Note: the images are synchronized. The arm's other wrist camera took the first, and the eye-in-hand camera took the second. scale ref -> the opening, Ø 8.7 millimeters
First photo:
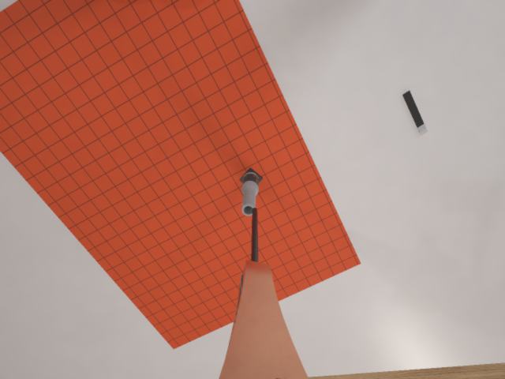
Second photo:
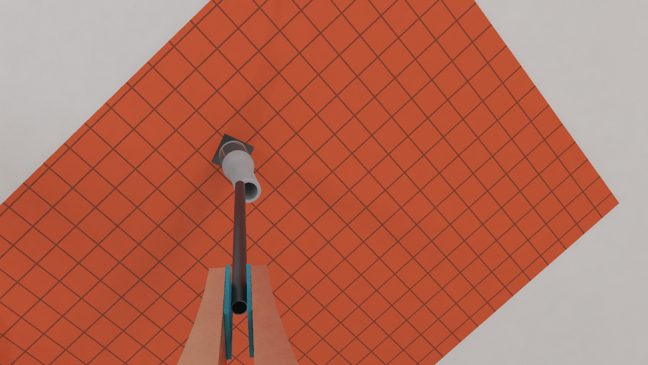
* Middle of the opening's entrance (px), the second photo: (248, 191)
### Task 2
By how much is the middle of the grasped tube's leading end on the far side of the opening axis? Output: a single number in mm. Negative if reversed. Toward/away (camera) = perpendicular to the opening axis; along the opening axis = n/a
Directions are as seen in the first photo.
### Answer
-3
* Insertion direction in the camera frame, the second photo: [-0.26, -0.31, 0.91]
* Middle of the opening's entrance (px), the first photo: (248, 210)
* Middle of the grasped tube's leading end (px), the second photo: (240, 185)
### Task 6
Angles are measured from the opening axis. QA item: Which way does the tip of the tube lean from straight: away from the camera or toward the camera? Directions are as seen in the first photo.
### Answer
The tip leans 7° away from the camera.
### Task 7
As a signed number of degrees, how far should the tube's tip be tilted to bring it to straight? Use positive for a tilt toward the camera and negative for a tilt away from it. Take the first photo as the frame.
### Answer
+7°
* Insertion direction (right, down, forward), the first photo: [0.02, -0.43, 0.90]
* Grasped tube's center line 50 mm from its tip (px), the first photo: (254, 237)
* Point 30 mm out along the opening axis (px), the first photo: (247, 229)
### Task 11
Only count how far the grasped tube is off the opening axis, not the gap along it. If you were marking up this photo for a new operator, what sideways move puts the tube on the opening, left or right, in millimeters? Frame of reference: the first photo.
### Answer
Left, 6 mm
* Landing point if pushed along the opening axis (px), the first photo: (254, 207)
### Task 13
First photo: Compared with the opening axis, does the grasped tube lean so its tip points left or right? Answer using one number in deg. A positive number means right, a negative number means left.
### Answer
-1
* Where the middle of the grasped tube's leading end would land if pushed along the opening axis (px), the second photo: (238, 182)
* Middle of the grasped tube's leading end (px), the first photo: (254, 210)
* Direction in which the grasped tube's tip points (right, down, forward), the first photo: [0.00, -0.33, 0.94]
